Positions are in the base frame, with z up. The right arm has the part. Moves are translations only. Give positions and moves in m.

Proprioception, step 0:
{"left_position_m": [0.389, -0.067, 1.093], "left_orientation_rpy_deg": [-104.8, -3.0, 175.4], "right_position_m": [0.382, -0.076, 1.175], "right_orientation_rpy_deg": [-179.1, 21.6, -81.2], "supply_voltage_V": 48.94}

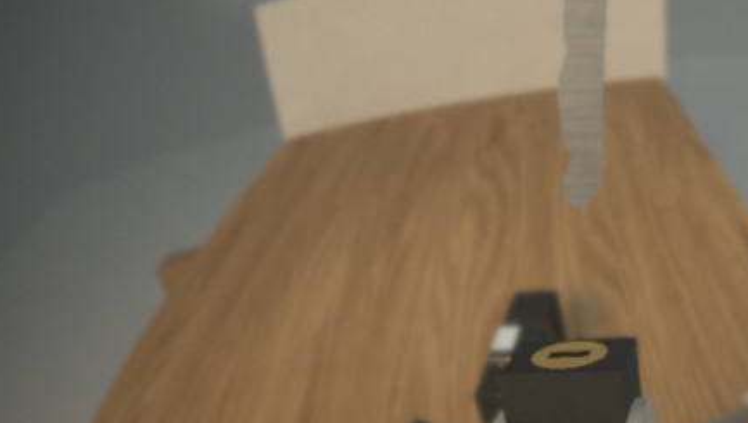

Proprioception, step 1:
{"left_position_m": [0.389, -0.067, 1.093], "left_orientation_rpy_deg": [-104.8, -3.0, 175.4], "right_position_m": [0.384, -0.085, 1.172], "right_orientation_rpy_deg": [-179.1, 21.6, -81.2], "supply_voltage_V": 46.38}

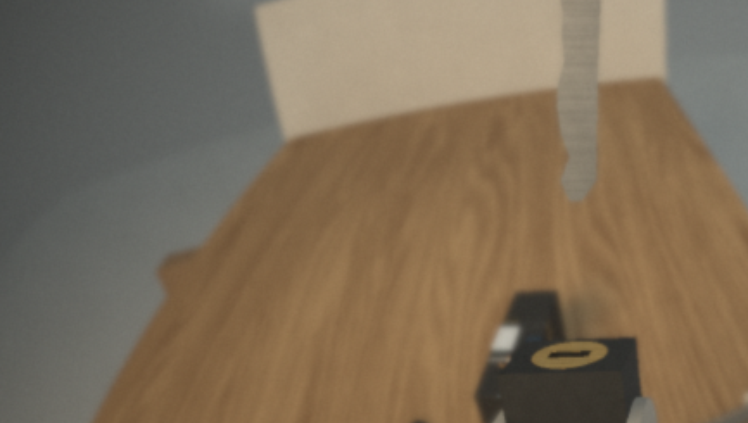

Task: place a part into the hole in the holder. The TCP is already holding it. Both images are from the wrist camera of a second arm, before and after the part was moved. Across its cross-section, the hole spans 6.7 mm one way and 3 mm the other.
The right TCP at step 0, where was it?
[0.382, -0.076, 1.175]
